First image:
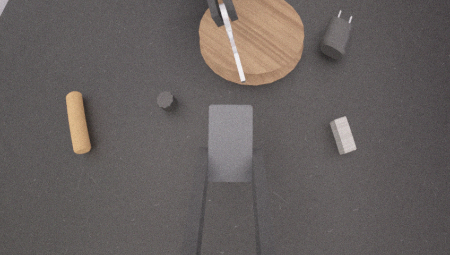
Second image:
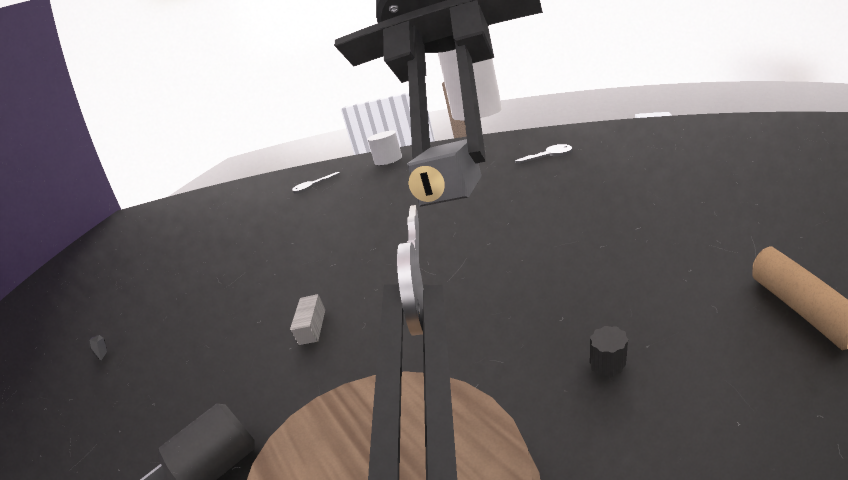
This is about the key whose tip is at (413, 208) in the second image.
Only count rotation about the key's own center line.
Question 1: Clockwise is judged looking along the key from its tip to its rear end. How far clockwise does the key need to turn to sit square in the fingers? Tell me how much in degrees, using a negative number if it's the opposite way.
-11
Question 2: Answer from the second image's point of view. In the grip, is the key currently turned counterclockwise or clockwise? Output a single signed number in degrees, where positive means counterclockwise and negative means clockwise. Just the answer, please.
11
